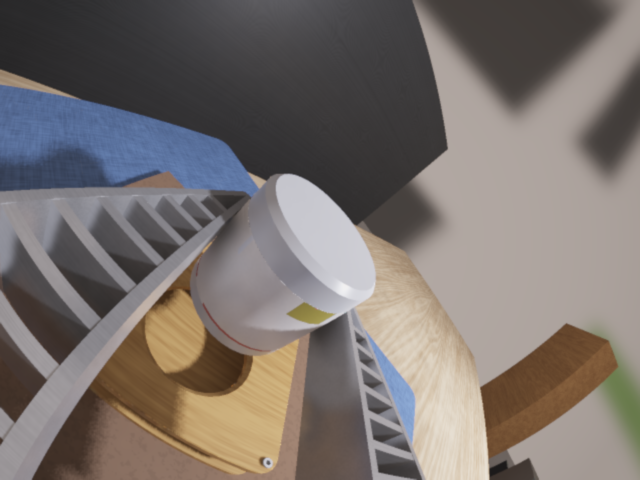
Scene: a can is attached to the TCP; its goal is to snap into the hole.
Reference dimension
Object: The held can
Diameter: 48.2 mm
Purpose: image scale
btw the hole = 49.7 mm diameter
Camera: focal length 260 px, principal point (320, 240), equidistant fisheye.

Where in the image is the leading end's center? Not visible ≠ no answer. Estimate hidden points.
(242, 300)

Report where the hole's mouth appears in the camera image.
(201, 334)

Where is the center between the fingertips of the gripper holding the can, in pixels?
(284, 258)

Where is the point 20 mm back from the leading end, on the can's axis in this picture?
(272, 275)

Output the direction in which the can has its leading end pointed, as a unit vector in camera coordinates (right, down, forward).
[-0.71, 0.58, 0.40]

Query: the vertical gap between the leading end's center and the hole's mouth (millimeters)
20.3

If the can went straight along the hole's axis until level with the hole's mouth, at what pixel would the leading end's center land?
(217, 322)

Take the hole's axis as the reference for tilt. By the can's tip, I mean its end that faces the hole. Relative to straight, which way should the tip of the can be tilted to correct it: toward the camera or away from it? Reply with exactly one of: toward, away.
toward

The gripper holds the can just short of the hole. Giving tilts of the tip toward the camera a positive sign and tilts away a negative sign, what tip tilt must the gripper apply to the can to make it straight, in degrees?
+5°

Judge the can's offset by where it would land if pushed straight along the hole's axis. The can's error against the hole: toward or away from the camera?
Away

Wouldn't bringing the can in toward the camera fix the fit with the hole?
Yes
